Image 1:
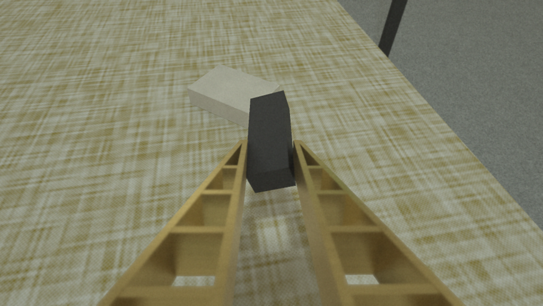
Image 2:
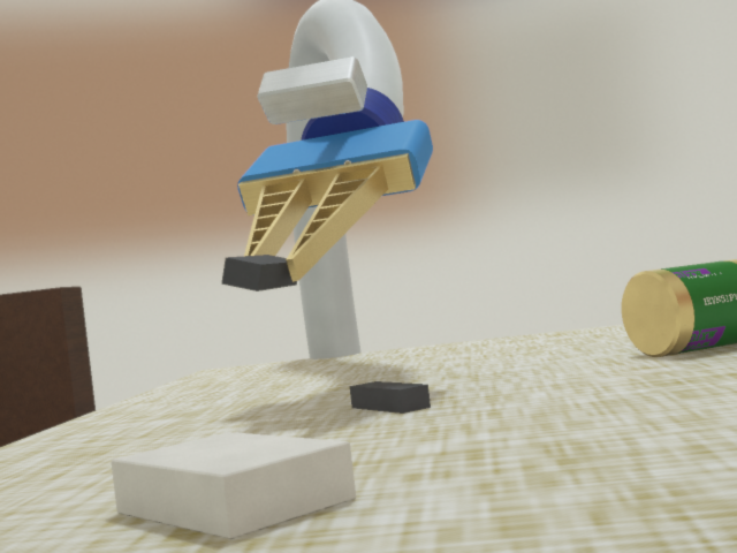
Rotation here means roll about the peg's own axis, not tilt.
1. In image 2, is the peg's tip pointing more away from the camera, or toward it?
Toward

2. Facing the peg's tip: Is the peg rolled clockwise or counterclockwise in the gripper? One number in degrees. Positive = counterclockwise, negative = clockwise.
-18
